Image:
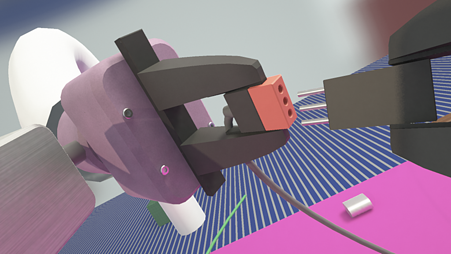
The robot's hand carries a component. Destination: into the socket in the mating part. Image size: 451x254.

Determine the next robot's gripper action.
Tilt the component's rear end 6° to the near side, pivoting on its leading end. Turn it 25° counterclockwise, as seen from its rear end. Shift the component 3 mm toward the top of the picture. Then slide it straight in.
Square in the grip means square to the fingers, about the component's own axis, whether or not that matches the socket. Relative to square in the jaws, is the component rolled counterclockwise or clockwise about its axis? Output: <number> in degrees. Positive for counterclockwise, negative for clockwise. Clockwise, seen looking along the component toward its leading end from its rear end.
10
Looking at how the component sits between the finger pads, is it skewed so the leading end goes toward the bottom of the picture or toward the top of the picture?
down
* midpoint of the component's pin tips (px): (300, 108)
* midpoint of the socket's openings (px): (285, 101)
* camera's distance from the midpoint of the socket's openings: 10.0 cm
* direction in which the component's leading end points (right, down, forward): [-0.79, 0.10, 0.61]
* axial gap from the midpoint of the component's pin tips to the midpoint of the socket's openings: 5 mm
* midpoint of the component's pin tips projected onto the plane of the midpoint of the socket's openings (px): (286, 110)
